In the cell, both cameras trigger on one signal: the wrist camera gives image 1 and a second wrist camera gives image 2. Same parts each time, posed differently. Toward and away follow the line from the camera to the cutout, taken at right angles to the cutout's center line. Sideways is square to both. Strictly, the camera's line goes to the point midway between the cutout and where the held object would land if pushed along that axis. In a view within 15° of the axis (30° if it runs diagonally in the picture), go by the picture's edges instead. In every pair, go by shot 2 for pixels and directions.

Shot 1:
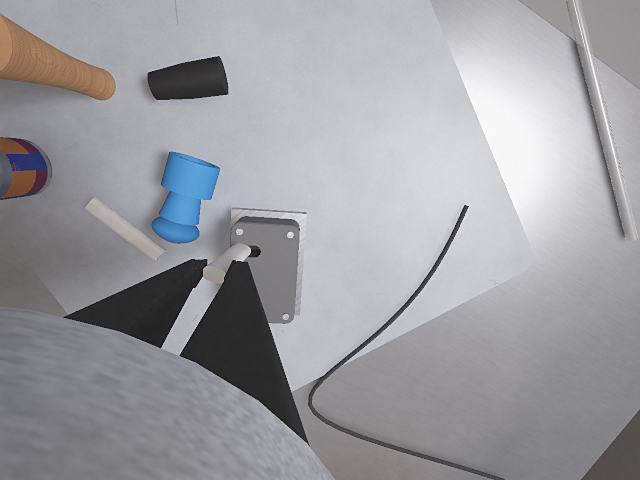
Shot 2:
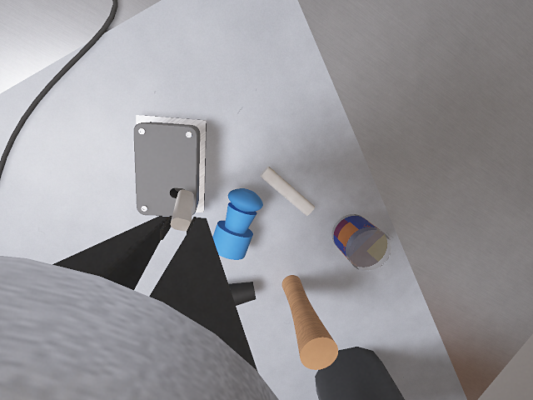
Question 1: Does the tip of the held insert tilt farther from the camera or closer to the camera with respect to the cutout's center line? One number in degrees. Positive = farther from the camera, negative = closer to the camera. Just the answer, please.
0
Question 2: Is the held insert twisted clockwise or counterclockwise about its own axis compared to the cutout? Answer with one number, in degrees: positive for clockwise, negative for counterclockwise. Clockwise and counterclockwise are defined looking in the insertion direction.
14
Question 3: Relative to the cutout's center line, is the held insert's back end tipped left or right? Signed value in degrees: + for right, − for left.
5

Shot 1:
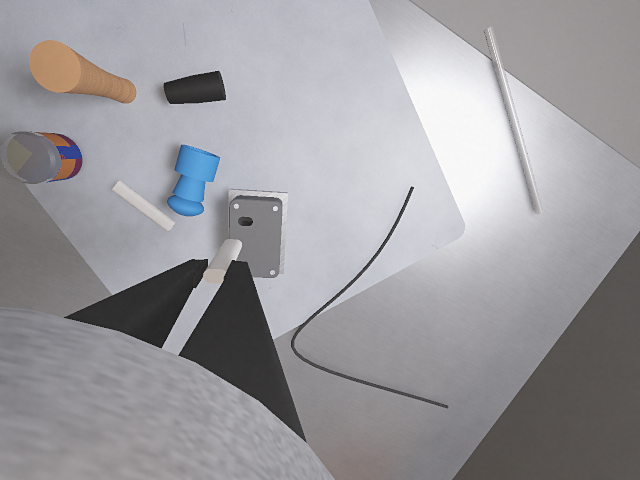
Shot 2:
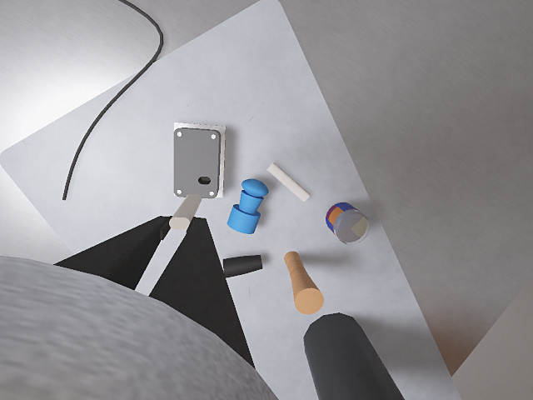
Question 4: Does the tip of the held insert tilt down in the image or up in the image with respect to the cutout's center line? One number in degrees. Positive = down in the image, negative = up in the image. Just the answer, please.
0
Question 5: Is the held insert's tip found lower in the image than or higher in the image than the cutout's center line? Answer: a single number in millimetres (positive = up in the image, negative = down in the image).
0
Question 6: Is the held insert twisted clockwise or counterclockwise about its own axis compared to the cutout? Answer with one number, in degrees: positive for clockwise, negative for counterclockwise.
0
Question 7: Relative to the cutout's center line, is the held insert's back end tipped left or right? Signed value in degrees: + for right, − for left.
0

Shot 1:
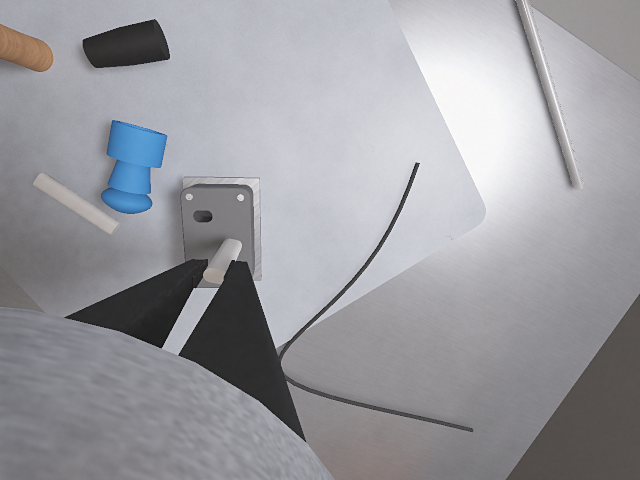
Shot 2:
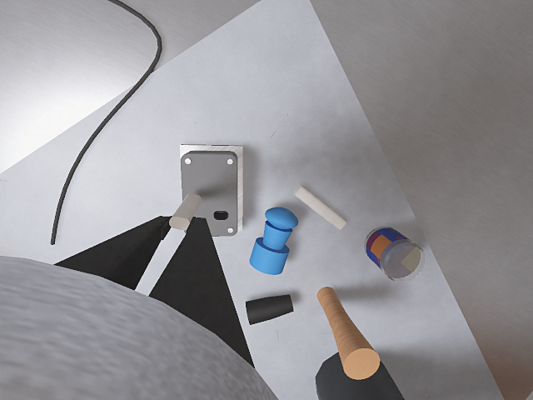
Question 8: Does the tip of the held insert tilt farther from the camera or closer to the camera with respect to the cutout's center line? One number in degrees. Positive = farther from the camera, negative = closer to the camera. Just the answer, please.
0
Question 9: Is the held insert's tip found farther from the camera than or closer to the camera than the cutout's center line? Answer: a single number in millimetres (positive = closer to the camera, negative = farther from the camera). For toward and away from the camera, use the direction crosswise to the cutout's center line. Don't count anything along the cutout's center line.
8
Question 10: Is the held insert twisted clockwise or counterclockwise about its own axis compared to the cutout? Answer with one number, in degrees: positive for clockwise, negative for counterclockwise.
13
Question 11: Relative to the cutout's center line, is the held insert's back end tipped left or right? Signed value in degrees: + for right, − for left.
0
